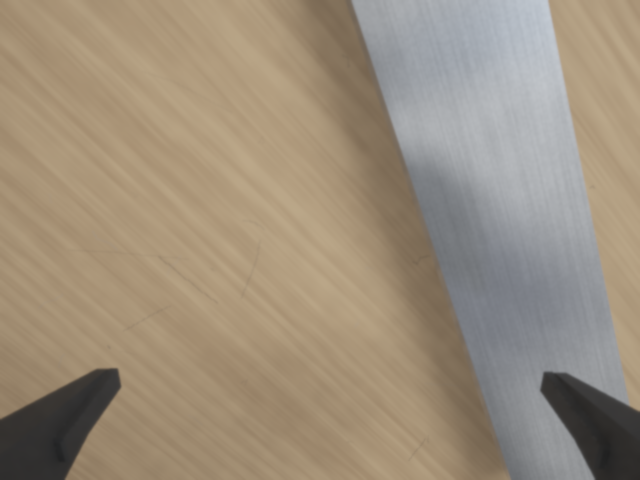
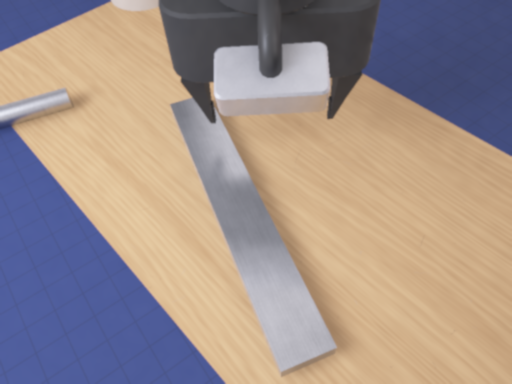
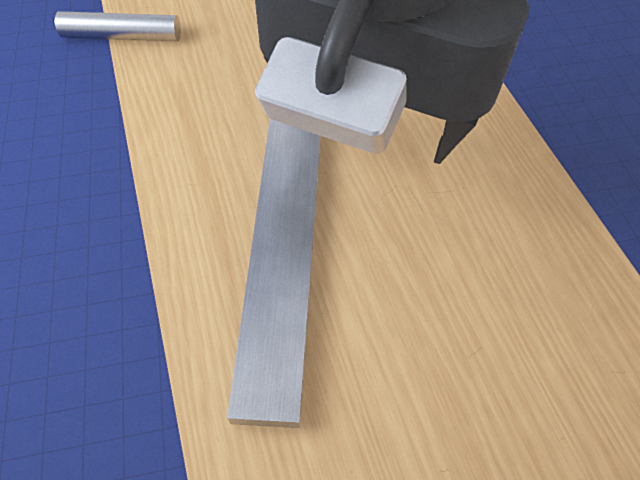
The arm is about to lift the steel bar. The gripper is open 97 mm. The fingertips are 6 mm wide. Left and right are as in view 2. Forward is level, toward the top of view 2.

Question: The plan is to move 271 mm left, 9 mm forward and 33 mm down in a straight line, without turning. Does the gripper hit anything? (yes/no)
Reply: no
